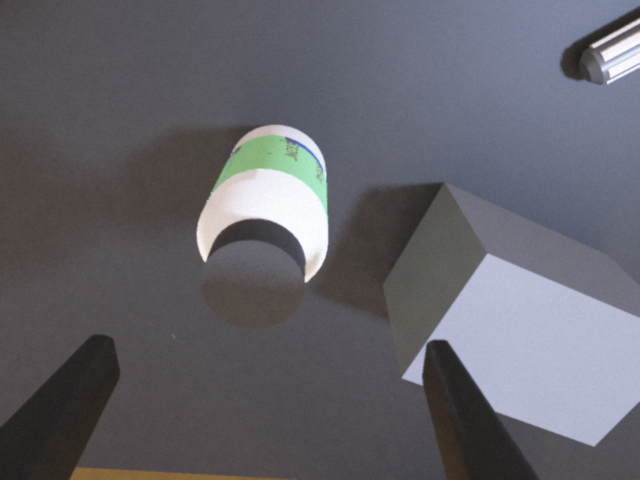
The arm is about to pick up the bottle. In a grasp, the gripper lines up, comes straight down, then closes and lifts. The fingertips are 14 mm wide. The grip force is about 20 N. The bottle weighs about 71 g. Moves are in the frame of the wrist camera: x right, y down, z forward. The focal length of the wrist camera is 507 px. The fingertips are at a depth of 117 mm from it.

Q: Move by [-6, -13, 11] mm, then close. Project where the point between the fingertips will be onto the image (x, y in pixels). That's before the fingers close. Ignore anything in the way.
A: [249, 296]

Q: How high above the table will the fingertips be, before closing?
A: 96 mm

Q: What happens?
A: The fingers miss it, and close on air.

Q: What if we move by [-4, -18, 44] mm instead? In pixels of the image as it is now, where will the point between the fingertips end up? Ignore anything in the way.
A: [272, 269]

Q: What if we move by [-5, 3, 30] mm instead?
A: [263, 343]

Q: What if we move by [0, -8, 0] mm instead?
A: [270, 324]

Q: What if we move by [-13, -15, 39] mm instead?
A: [240, 280]
